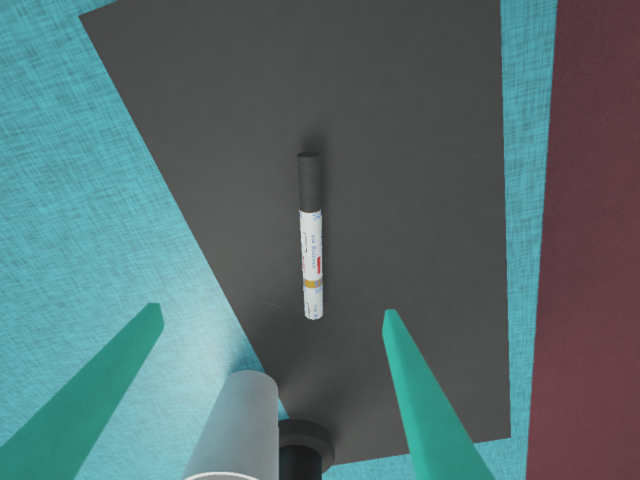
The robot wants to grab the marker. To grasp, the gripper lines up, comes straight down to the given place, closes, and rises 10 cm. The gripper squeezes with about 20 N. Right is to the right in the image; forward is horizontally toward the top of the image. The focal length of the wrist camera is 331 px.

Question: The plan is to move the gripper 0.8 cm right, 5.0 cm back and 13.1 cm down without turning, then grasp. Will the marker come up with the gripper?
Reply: No

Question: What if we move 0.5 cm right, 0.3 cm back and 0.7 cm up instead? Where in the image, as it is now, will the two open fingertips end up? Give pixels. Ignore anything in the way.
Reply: [170, 336] and [402, 342]

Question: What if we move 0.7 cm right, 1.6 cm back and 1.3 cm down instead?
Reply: [203, 324] and [393, 329]

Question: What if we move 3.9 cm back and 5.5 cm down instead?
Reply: [221, 301] and [360, 305]

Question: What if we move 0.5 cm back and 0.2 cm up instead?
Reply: [163, 331] and [383, 337]

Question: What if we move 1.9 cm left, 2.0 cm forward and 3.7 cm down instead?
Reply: [142, 215] and [326, 221]

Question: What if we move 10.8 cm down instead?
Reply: [235, 198] and [355, 202]

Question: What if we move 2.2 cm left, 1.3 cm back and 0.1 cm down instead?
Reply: [111, 341] and [320, 347]

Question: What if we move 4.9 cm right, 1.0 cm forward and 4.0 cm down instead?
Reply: [309, 235] and [483, 241]
